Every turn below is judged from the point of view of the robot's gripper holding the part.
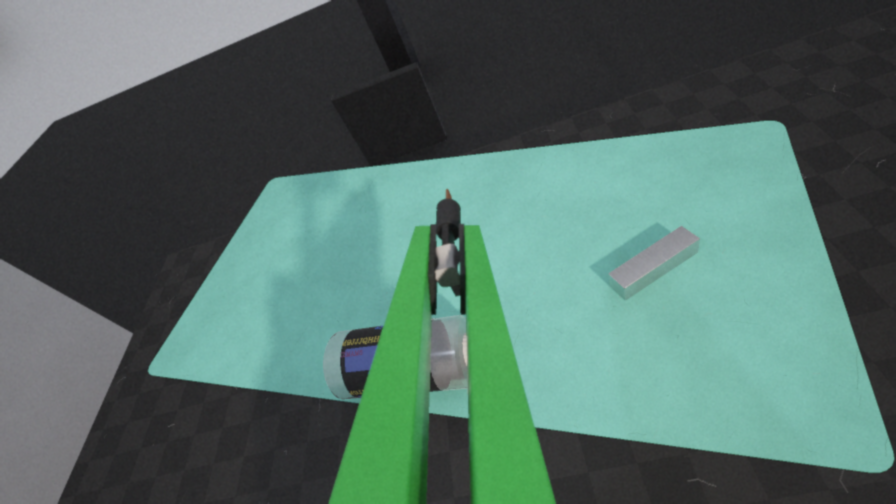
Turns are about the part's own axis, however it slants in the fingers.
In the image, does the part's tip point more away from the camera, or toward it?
away
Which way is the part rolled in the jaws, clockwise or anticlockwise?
anticlockwise
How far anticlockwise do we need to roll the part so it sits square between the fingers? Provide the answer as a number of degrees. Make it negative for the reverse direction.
-17.5
